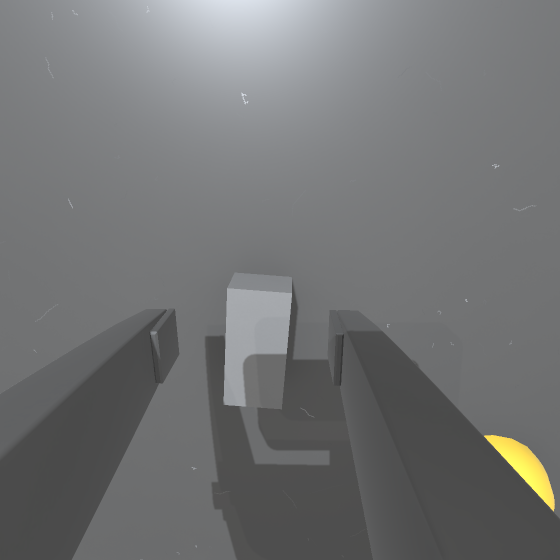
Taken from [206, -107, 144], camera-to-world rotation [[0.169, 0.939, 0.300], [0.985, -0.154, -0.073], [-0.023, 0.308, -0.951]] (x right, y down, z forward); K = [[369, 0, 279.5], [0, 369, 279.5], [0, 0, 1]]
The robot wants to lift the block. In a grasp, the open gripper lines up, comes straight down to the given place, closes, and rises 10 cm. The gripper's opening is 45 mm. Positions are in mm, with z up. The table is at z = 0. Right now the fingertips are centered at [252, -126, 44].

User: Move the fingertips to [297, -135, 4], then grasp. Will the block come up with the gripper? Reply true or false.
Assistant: true
